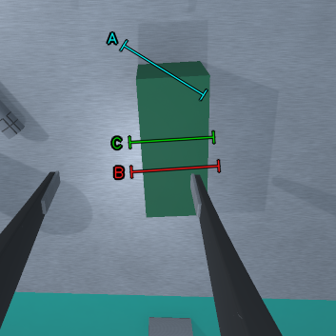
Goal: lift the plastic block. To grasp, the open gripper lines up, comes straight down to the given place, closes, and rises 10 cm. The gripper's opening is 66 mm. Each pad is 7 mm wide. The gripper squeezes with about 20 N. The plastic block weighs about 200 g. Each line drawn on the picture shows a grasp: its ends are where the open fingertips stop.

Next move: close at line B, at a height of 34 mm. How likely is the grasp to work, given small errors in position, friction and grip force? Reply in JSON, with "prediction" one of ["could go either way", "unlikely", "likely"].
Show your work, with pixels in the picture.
Open fingertips: (131, 171) and (218, 165)
Way in: clear.
The fingers overlap it by 6 mm from their tips.
Width at the pads: 47 mm
Once gripped, the pads press on it head-on.
Weight: about 200 g
Center of mass: (172, 140), 17 mm horizontally from the middle of where it's gripped
The pads can hold that.
Answer: {"prediction": "likely"}
